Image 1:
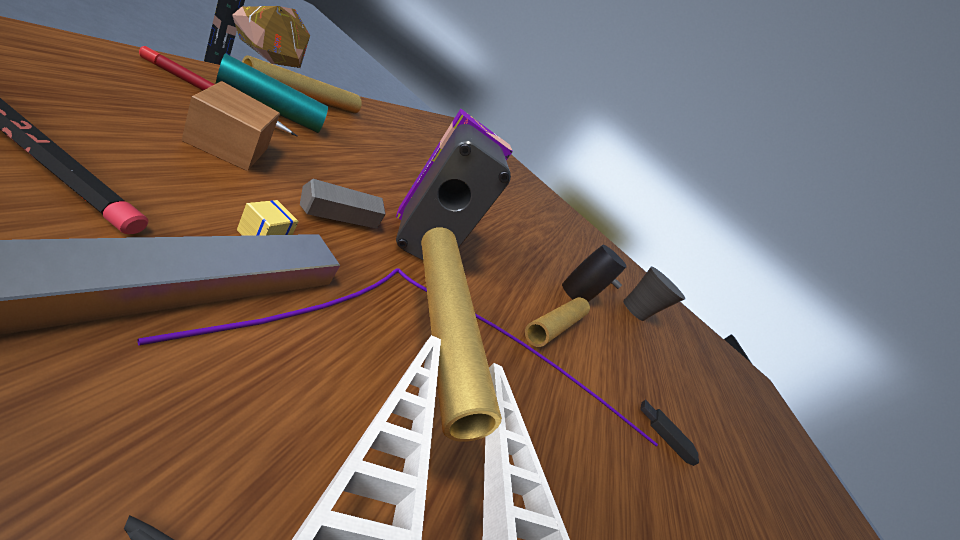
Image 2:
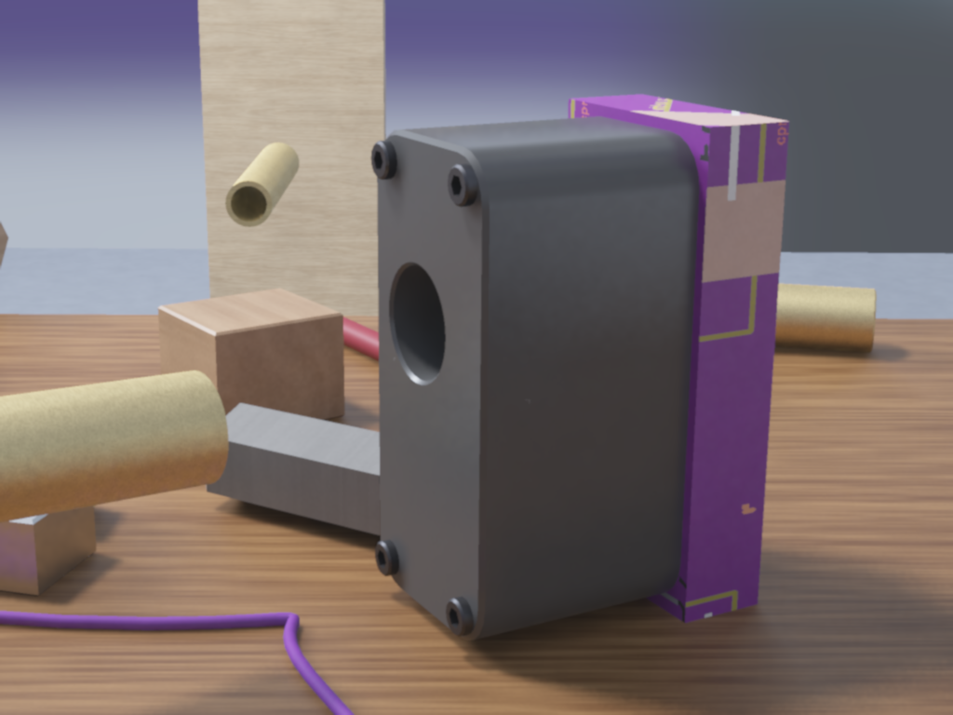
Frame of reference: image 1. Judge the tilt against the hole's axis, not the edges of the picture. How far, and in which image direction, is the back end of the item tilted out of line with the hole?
8° to the right
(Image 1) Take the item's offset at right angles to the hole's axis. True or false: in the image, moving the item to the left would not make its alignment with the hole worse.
False
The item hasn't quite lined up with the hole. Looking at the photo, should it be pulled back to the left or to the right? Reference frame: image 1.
It should be pulled back to the right.
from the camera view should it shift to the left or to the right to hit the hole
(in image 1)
to the right
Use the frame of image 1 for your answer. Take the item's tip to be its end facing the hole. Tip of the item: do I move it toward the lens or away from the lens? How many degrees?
Away from the lens, 2°
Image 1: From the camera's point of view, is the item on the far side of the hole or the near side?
The far side
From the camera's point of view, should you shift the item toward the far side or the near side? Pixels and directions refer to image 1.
The near side
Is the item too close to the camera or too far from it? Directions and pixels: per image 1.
Too far
